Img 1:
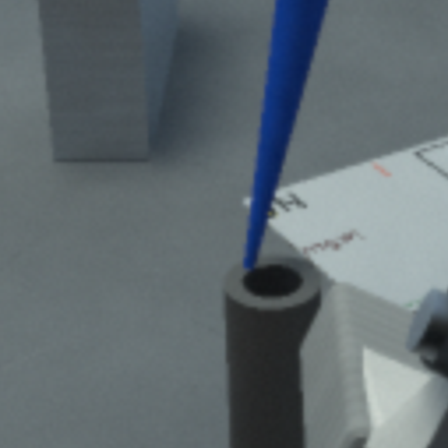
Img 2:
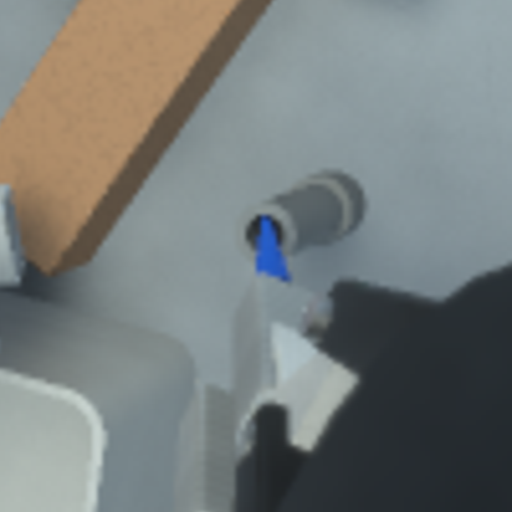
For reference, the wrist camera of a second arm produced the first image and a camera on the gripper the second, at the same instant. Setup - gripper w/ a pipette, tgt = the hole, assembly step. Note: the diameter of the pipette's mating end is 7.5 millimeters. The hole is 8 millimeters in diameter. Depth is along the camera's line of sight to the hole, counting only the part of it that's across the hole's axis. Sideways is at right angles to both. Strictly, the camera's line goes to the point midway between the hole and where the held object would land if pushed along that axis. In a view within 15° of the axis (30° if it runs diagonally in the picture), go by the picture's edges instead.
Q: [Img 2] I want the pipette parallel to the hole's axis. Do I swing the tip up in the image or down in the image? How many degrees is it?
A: down, 18 deg
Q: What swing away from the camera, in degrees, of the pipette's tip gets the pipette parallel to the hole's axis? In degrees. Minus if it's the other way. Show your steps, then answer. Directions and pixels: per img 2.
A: Tip at [265, 219]
20 mm back along its center line: [269, 254]
If it were straight, that would be at [234, 232]
The difference has a component of 20.7 px toward the camera
At about 5.26 px/mm, that's 20.7 / 5.26 = 3.9 mm
Its rear end leans asin(3.9 / 20) = 11° that way, so its tip points away from the camera
Answer: -11
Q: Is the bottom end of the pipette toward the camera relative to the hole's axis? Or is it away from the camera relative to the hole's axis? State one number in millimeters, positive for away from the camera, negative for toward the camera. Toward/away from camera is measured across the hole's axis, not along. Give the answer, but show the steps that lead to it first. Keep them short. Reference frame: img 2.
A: Img 2: tip at [265, 219], hole at [264, 234]
Img 1: tip at [248, 268], hole at [272, 281]
Let g be the gap along the axis, d the offset away from img 2's camera, and s the offset downward in img 2
s ≈ -2.6 mm
In img 2 it looks -1.3 mm out along the axis: 0.31 g + 0.95 d + 0.02 s = -1.3
In img 1 it looks 1.7 mm out along the axis: 0.84 g - 0.51 d + 0.2 s = 1.7
Solving: g = 1.5 mm, d = -1.8 mm
Answer: -1.8
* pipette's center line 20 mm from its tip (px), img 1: [278, 120]
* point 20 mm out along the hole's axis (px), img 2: [234, 248]
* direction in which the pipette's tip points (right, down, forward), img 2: [-0.07, -0.26, 0.96]
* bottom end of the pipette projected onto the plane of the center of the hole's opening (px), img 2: [267, 219]
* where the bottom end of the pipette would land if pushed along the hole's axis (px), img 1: [249, 278]
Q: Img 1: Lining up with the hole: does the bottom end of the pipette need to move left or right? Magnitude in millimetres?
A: right, 3.0 mm
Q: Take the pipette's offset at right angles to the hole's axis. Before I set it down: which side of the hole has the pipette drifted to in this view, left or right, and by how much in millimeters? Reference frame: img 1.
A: Left, 3.0 millimeters
